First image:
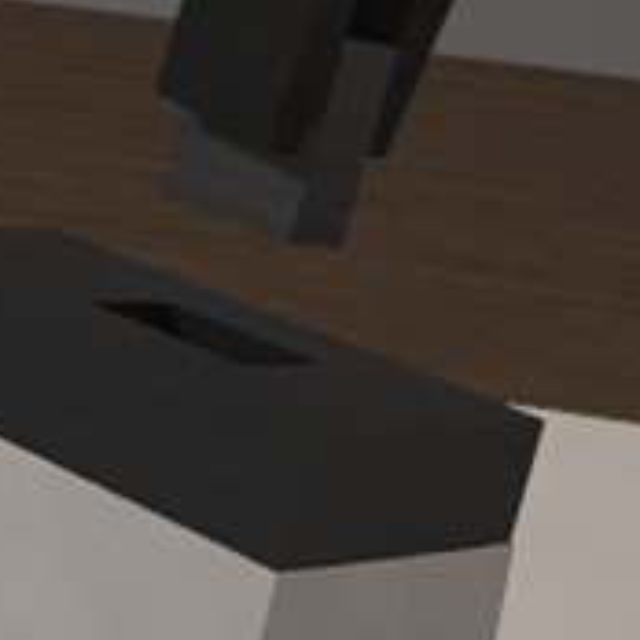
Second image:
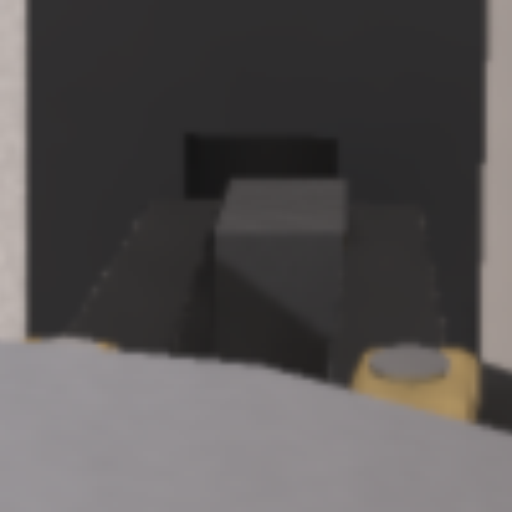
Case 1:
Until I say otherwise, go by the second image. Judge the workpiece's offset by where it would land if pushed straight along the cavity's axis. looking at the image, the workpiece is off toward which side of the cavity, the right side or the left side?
the right side
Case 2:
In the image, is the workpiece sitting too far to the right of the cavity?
Yes
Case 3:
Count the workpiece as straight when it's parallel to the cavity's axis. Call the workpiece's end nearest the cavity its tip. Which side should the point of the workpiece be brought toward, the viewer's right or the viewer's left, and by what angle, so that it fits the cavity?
The viewer's right, 2°
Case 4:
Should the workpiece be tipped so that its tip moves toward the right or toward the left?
Its tip should move toward the right.
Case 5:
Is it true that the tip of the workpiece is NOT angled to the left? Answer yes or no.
no
